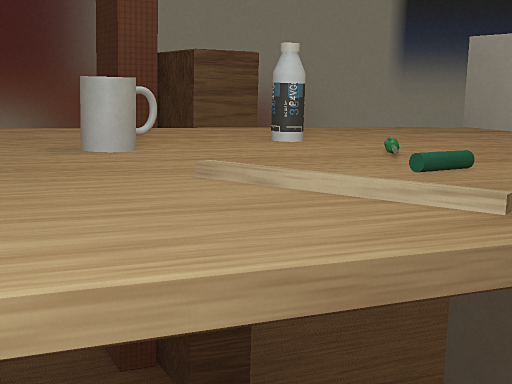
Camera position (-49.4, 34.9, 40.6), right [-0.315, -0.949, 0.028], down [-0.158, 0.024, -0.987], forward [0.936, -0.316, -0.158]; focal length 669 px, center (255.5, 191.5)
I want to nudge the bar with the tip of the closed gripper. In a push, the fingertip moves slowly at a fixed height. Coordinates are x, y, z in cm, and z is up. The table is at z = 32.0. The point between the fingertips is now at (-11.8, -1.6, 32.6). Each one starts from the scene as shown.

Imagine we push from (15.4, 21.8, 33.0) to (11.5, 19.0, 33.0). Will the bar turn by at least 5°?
No

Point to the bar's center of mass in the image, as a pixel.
(334, 183)

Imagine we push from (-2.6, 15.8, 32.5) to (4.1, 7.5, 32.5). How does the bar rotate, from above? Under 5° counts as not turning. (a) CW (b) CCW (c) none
a

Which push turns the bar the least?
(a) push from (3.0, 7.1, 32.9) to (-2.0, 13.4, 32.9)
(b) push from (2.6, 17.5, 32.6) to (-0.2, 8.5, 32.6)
(b)

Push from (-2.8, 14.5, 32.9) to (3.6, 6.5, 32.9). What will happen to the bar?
It slides, and turns counterclockwise by about 25° (seen from above).

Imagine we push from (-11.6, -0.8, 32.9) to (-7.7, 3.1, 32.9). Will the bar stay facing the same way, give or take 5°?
Yes

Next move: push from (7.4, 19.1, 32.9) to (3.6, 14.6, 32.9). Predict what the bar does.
It slides along with almost no turn.

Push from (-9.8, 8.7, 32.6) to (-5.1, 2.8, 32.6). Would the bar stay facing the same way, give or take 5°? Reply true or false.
false

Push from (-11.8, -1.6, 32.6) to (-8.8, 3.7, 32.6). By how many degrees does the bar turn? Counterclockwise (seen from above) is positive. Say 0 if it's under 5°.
0
